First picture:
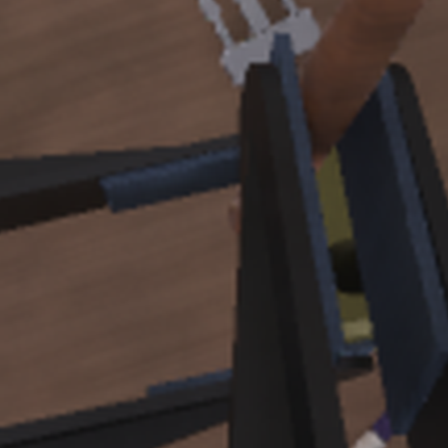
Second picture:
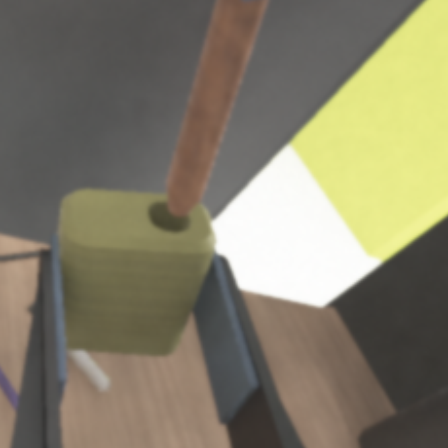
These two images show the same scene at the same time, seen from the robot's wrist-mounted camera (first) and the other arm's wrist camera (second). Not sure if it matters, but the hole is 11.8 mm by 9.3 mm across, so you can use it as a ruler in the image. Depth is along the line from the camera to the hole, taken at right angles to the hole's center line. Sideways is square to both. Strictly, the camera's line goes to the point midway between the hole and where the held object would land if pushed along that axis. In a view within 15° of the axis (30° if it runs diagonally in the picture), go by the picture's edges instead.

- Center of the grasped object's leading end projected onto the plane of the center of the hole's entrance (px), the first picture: [234, 250]
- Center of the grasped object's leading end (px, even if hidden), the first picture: [250, 223]
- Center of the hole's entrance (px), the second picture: [168, 216]
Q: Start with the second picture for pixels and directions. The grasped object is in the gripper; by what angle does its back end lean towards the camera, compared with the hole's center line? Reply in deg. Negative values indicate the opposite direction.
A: 0
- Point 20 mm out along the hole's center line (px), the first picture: [392, 233]
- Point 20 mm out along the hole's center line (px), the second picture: [191, 138]
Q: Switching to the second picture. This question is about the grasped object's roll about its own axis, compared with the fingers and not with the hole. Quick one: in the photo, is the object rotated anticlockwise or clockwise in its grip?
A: It's rotated anticlockwise in its grip.
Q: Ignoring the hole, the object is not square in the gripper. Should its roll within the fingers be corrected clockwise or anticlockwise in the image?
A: Clockwise
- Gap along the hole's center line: 16 mm
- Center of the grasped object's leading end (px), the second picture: [178, 208]
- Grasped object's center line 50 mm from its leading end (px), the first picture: [322, 103]
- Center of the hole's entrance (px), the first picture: [358, 265]
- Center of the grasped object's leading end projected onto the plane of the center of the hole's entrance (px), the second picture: [158, 273]
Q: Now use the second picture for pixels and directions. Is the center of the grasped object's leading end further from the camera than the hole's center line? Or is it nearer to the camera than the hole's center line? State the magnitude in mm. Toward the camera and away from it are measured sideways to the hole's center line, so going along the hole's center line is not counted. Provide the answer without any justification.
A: Nearer, 20 mm
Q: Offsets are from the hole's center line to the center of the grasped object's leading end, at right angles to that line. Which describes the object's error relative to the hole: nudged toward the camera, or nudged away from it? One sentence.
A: It's nudged toward the camera.
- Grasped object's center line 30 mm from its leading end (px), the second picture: [228, 44]
